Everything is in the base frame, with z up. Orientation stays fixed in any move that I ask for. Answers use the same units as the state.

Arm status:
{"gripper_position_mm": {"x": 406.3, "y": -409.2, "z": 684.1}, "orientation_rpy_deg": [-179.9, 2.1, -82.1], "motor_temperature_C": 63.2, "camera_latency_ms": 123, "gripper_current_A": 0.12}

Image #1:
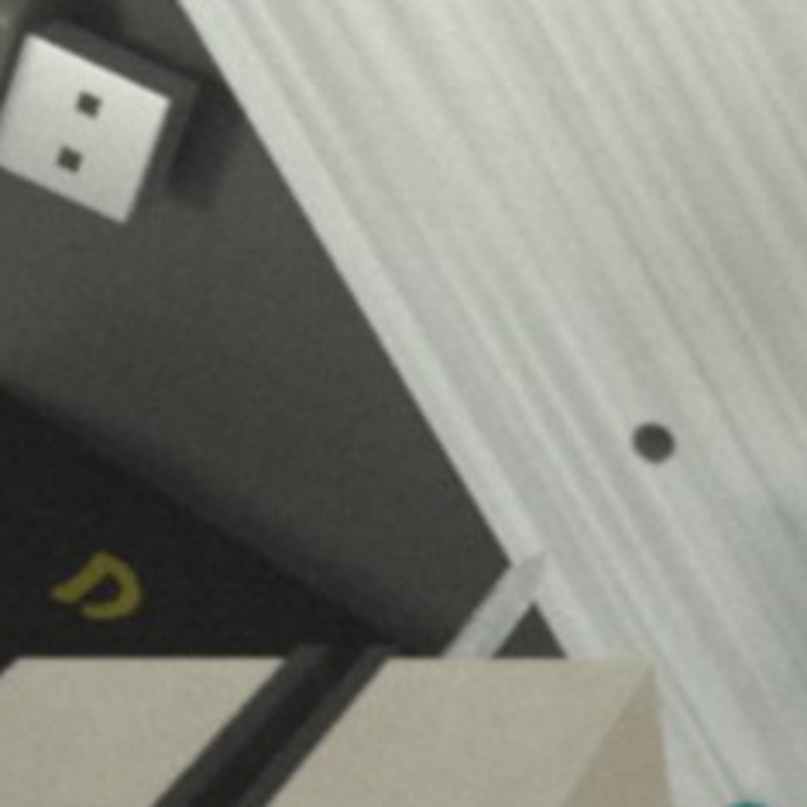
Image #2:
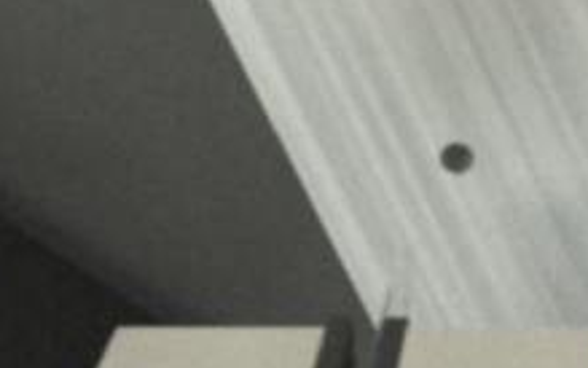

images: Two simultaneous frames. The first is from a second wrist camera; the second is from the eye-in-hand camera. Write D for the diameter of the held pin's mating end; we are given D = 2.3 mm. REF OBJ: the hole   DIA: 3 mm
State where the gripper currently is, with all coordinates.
{"x": 406.3, "y": -409.2, "z": 684.1}
